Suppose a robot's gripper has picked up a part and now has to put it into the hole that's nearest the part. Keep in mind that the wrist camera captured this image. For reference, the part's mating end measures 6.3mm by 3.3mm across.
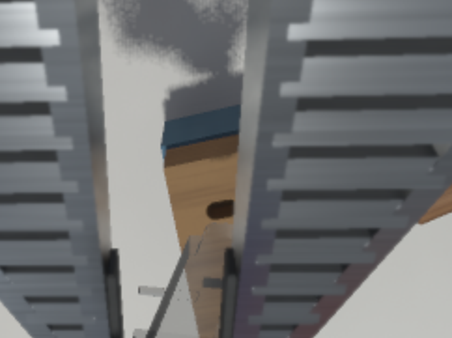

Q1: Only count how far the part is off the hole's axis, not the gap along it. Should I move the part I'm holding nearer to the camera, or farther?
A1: I should move it farther.
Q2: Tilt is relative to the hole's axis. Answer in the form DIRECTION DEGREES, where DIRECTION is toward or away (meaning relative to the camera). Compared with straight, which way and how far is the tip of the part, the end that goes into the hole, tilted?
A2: toward 2.4
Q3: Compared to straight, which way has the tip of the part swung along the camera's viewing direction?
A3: Toward the camera
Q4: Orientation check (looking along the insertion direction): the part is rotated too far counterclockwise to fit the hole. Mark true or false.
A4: False
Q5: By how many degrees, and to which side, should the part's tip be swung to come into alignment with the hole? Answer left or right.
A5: 10.8 degrees, left
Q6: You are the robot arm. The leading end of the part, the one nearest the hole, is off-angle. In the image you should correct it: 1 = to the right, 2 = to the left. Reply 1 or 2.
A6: 2
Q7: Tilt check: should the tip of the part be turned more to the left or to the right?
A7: left
